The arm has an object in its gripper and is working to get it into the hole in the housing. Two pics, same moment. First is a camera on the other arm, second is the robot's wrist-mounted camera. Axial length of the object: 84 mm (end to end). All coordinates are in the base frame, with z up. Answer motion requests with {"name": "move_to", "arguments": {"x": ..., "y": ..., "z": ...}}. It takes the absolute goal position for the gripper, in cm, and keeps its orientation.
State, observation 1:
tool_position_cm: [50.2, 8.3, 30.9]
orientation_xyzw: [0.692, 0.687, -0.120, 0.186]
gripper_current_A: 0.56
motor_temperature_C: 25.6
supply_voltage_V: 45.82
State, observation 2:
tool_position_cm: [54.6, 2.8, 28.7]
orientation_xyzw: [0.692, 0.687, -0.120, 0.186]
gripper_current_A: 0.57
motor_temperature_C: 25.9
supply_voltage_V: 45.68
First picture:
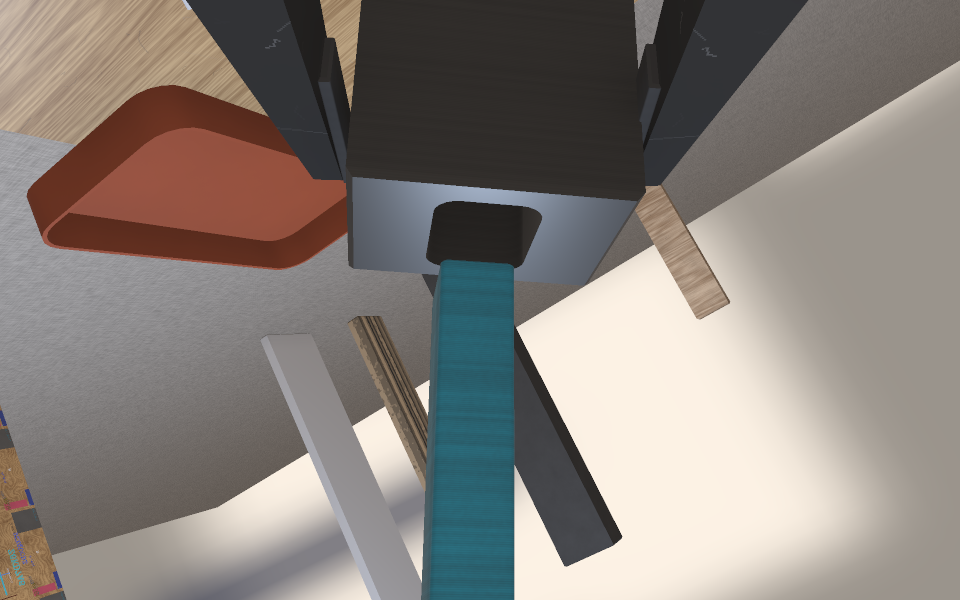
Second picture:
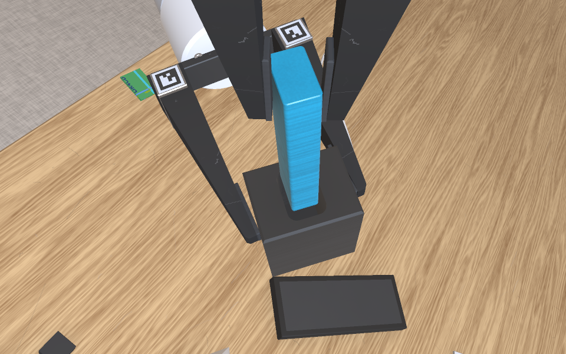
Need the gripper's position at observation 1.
[50.2, 8.3, 30.9]
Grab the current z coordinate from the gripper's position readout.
28.7
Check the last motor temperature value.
25.9 C
